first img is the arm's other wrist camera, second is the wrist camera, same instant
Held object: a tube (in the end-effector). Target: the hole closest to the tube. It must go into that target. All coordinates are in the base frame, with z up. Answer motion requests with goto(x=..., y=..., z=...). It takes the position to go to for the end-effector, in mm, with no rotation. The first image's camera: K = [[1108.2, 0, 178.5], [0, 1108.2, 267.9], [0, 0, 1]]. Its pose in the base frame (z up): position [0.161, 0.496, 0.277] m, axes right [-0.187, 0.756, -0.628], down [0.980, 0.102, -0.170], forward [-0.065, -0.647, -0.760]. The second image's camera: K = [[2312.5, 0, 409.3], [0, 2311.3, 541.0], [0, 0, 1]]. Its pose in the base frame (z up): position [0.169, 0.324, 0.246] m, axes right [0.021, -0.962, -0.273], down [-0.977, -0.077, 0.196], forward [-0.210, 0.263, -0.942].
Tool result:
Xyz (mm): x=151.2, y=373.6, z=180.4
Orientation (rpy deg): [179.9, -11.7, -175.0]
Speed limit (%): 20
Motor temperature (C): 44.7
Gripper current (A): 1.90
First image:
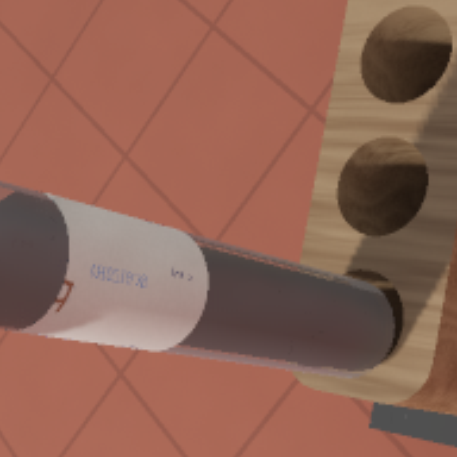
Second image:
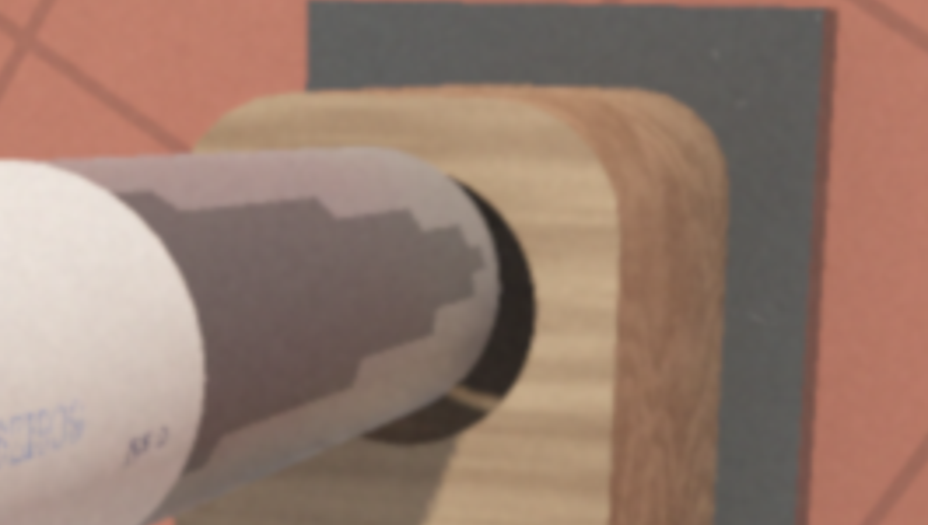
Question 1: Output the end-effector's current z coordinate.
180.4 mm

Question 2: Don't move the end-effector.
goto(x=151.2, y=373.6, z=180.4)
